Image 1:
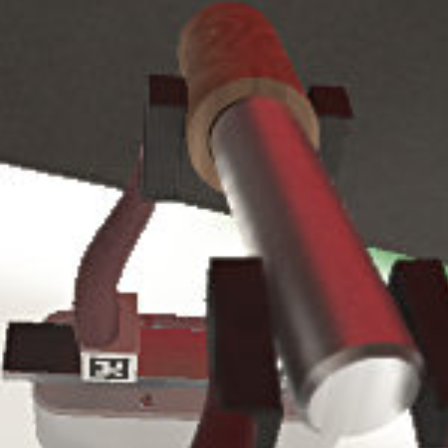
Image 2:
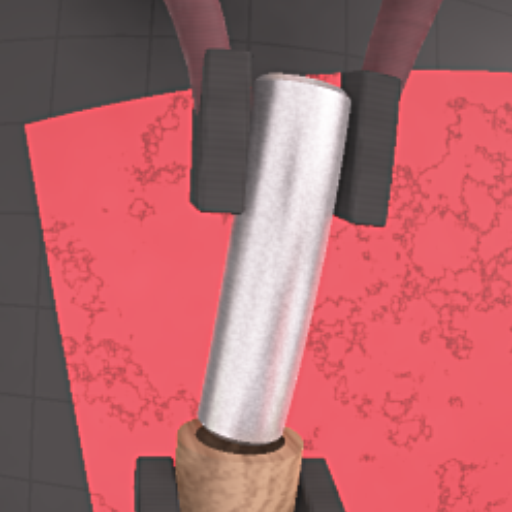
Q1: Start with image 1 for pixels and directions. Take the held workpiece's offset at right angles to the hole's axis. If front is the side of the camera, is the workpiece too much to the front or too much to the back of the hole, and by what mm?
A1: Too much to the front, 2 mm.
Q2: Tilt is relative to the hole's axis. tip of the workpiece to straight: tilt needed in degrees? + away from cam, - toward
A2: +7°
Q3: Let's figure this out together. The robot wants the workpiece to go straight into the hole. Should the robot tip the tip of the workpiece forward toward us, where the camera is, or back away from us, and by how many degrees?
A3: Back away from us, 7 degrees.
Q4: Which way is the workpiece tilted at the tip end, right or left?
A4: Left
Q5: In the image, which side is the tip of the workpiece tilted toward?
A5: Left
